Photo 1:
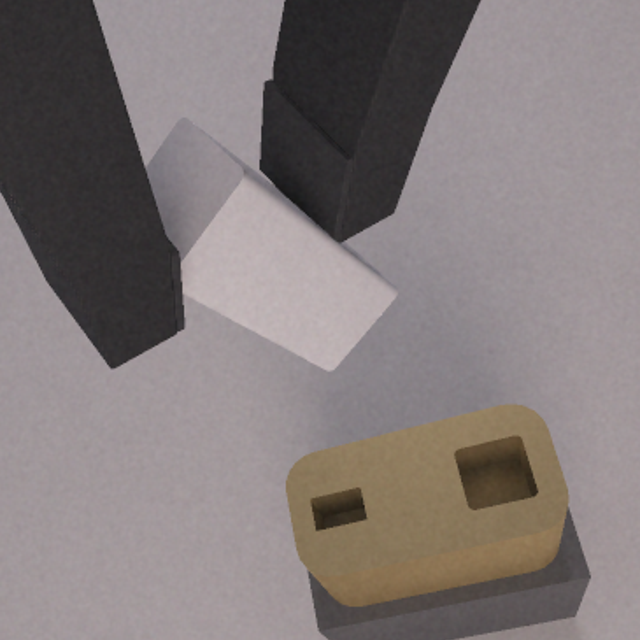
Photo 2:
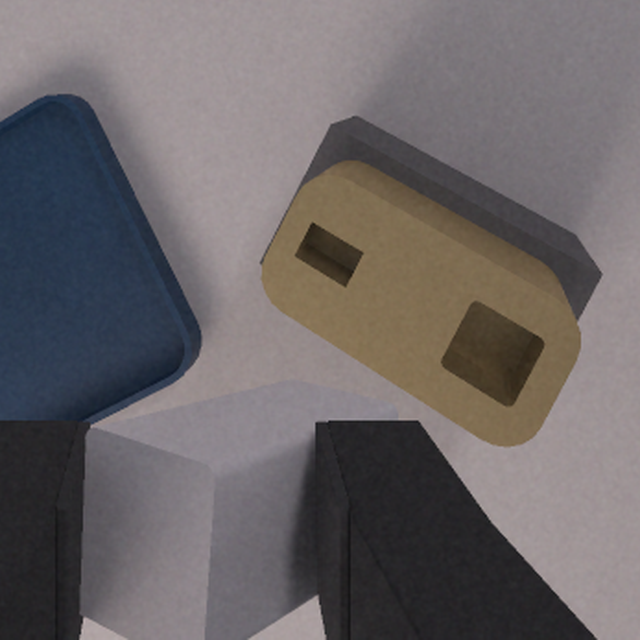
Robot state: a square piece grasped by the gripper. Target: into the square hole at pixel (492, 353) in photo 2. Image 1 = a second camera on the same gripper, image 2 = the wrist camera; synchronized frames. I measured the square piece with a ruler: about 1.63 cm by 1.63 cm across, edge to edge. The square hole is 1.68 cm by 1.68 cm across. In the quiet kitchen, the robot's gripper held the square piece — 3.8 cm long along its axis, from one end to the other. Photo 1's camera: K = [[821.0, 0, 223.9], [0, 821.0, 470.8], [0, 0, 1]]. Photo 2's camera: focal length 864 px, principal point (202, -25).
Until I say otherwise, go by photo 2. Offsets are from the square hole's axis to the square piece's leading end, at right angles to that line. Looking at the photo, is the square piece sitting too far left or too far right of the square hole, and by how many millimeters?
Too far left, 20.3 mm
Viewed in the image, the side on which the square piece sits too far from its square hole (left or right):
Left
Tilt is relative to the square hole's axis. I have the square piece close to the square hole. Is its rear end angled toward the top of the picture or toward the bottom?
Top
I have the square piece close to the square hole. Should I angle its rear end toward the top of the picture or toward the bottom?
Bottom
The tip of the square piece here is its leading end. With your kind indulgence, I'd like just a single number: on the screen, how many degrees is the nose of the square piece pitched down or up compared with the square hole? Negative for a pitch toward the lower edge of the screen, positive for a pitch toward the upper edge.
-8.0°
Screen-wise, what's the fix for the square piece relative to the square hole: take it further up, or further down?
Take it further down on the screen.
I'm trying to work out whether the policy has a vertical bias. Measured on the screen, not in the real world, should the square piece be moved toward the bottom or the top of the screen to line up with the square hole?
Bottom
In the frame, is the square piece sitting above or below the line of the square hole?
Above
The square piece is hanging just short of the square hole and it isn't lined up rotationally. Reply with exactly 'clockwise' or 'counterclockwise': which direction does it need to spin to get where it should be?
clockwise
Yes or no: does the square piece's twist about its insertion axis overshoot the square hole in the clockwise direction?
No
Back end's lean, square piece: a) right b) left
b
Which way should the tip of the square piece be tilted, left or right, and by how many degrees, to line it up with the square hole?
Left, 20.4 degrees
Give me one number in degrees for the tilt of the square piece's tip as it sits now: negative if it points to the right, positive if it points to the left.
-20.4°
